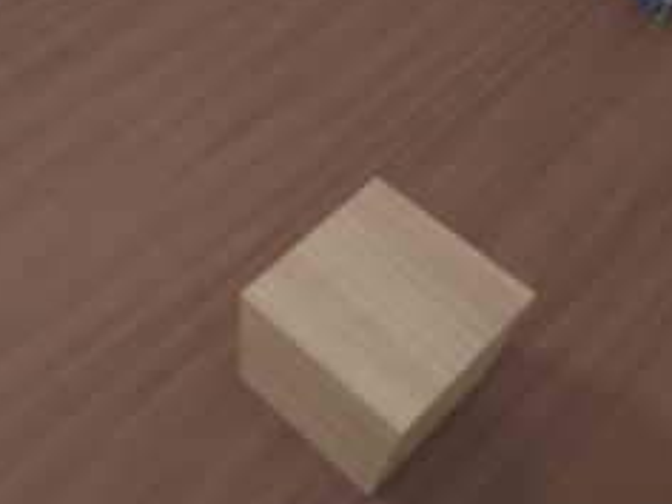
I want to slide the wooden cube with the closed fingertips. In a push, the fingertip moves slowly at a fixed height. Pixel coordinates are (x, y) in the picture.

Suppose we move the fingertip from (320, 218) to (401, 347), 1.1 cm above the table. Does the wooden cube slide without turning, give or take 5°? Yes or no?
No
